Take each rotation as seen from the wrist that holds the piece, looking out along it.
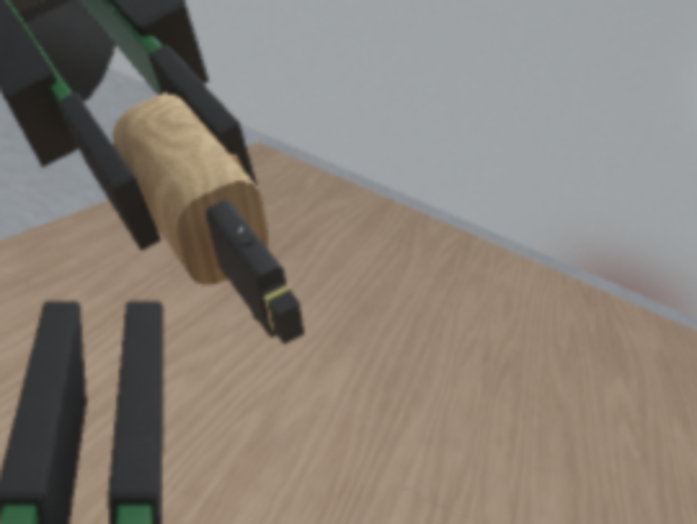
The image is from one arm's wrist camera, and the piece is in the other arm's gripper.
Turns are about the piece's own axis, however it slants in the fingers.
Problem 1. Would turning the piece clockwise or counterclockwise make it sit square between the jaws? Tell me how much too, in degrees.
clockwise, 4.2°
